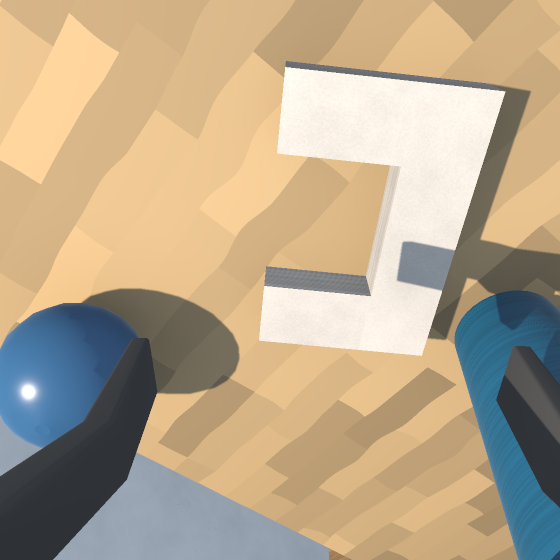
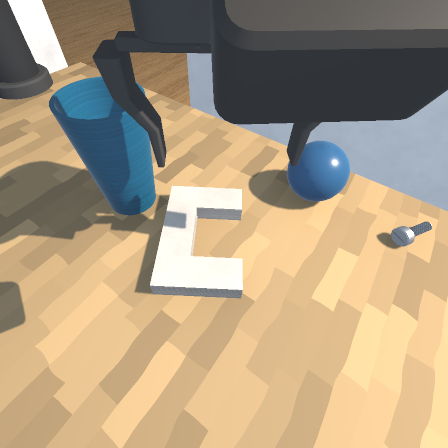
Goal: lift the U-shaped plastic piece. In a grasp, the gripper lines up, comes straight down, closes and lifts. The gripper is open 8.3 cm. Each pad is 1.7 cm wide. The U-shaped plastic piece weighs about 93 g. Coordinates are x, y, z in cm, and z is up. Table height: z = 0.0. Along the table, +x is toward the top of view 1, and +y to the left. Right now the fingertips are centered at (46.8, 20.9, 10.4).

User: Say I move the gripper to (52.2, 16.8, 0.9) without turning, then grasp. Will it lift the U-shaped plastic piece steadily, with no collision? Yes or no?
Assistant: No

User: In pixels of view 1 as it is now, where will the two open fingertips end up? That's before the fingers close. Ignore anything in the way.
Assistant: (318, 70) and (559, 74)
